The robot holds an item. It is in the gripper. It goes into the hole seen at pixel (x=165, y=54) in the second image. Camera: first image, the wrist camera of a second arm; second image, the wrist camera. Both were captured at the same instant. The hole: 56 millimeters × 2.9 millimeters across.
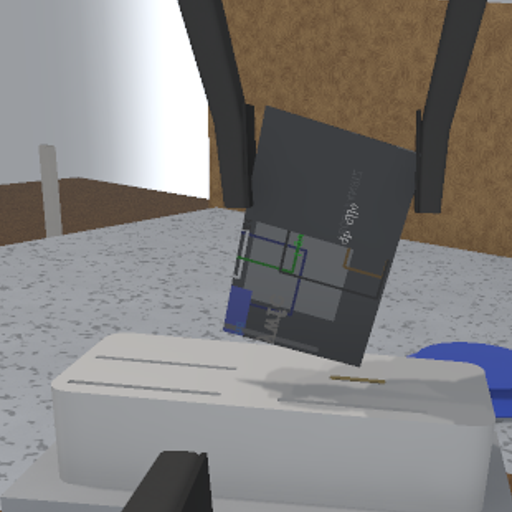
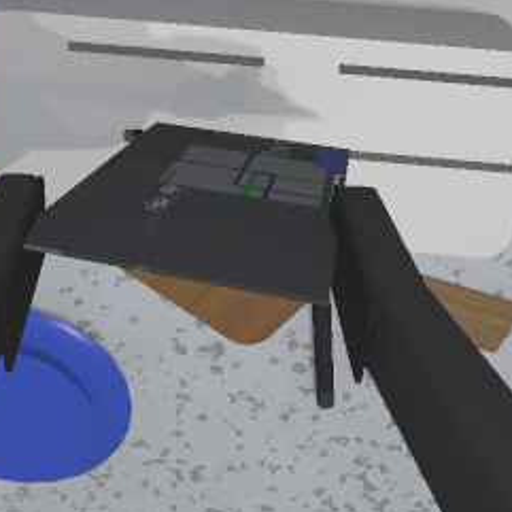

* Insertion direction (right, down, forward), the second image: [0.06, -0.42, 0.91]
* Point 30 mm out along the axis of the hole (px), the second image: (154, 95)
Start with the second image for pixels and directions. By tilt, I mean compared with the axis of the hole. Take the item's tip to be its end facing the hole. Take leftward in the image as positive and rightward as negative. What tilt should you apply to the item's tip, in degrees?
11.9°
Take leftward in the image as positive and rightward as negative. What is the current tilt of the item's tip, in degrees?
-11.9°
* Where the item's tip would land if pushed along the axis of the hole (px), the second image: (249, 115)
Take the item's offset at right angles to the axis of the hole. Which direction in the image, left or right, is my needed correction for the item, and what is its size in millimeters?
Left, 25.9 mm
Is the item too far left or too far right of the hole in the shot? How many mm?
Right, 25.9 mm
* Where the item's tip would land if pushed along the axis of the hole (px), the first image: (291, 383)
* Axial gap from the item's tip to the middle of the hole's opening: 14.2 mm
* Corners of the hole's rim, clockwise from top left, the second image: (68, 41), (264, 57), (263, 67), (68, 50)
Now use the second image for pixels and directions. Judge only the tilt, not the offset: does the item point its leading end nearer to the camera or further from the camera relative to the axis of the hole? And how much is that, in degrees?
10.1° further
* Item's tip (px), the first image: (292, 349)
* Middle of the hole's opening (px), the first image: (352, 405)
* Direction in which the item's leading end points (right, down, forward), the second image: [0.25, -0.23, 0.94]
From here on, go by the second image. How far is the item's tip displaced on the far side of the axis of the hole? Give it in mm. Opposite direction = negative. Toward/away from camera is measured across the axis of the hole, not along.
16.1
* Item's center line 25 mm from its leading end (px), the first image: (306, 292)
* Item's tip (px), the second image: (250, 136)
